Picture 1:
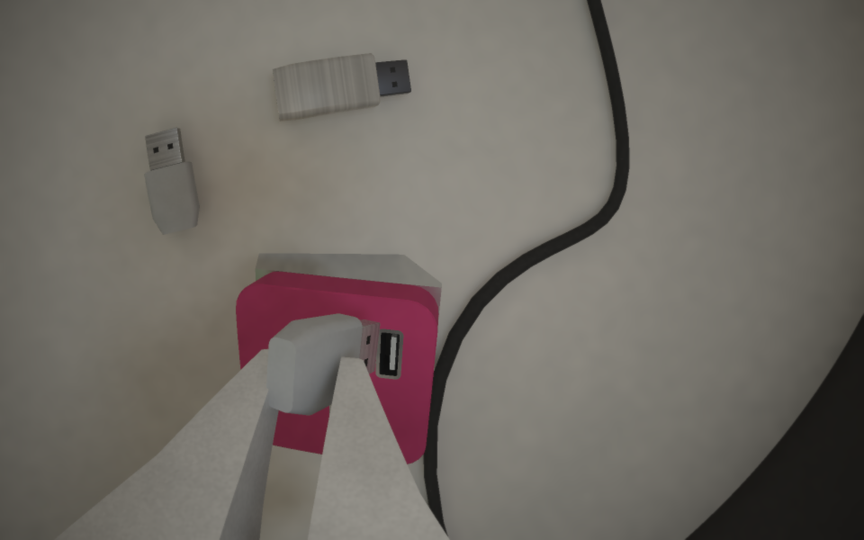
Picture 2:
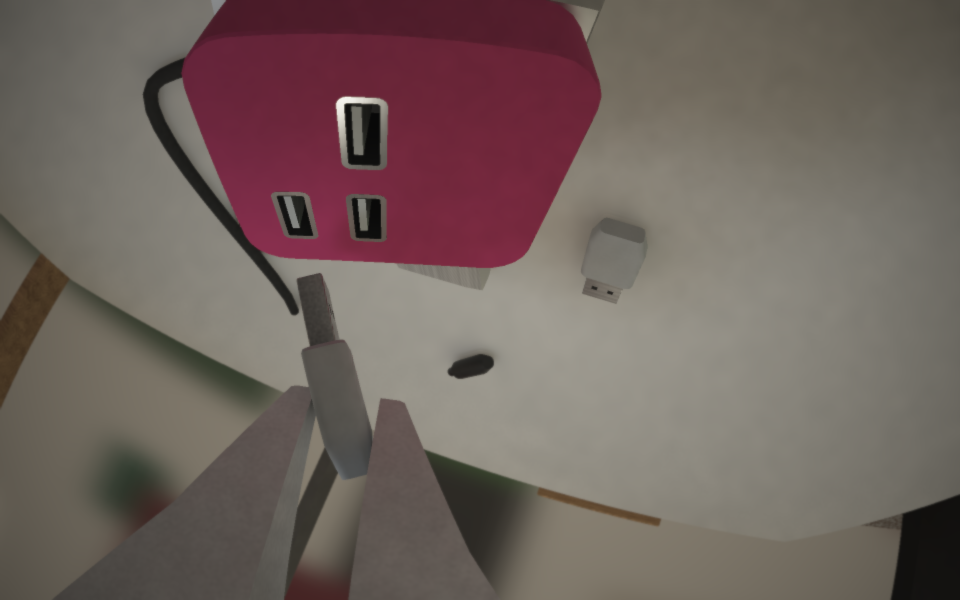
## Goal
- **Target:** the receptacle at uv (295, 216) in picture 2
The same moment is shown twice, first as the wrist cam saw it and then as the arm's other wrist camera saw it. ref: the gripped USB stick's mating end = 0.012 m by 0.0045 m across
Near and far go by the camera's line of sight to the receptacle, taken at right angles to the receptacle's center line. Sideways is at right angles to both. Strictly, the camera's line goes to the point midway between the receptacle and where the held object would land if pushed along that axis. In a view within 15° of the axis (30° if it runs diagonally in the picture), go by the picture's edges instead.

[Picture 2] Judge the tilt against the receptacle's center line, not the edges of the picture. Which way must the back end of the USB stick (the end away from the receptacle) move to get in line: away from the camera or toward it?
Toward it

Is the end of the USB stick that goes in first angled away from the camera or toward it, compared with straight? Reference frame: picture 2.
toward

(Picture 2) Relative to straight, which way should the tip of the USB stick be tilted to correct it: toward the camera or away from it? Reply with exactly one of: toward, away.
away

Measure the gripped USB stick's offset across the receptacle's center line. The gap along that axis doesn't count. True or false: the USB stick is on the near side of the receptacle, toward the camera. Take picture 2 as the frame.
False

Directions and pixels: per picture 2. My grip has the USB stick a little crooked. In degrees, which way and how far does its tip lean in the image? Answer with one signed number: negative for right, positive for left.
19°

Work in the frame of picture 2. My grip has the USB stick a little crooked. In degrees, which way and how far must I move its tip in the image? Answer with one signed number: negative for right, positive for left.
-19°

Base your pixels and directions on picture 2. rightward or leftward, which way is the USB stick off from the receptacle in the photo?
rightward

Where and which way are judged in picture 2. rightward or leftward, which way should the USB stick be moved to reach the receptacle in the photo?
leftward

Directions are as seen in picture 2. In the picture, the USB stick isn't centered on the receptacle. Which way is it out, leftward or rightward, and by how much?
Rightward, 5.4 mm
